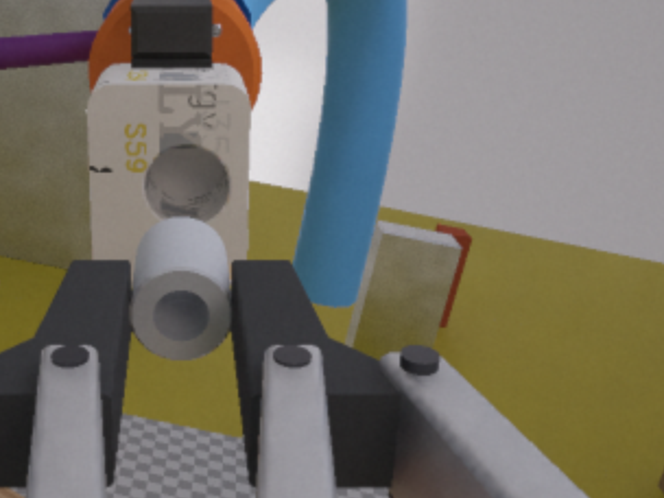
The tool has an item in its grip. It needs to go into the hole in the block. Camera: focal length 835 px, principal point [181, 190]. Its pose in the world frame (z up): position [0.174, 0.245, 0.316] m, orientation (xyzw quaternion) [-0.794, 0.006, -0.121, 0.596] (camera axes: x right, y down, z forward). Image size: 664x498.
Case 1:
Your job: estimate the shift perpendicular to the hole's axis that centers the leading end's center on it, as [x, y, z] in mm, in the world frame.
[1.3, -0.2, 0.1]
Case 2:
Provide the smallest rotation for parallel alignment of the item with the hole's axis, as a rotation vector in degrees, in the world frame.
[0, 0, 0]
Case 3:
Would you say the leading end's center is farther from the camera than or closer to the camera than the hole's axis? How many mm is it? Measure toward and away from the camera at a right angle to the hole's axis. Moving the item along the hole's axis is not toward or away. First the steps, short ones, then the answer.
Leading end at [181, 259], hole at [186, 187]
Gap along the axis ≈ 41.2 mm
Pushed straight in, it lands at [181, 186]
Its miss has a component of 0.5 px closer to the camera
Scale that way ≈ 4.19 px/mm
Offset = 0.5 / 4.19 = 0.1 mm
=> 0.1 mm closer
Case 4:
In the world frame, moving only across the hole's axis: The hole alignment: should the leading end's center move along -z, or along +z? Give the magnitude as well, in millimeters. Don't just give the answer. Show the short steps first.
Move right ≈ 1.3 mm, along [0.97, -0.15, 0.20]
Move farther from the camera ≈ 0.1 mm, along [0.20, 0.03, -0.98]
z: 1.3 × 0.2 + 0.1 × -0.98 = 0.2 mm
=> 0.2 mm +z
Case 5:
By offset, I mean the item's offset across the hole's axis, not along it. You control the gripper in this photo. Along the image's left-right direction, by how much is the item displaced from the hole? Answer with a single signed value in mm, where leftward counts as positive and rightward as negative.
+1.3 mm
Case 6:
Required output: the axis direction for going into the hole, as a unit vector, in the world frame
[0.15, 0.99, 0.06]
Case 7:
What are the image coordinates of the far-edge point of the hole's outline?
[187, 227]
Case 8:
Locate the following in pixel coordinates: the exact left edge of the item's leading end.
[135, 259]
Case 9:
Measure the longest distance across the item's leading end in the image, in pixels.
90
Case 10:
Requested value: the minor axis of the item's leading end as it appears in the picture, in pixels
83
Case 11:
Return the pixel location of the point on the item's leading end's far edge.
[181, 300]
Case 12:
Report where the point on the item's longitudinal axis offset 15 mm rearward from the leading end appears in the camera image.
[181, 296]
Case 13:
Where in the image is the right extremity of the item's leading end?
[226, 259]
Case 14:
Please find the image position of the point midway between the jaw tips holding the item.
[181, 296]
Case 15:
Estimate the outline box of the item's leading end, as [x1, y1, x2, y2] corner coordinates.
[136, 217, 226, 300]
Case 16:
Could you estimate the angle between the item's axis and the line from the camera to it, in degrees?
23
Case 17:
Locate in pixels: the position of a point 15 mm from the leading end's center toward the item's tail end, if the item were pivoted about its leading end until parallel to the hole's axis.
[181, 296]
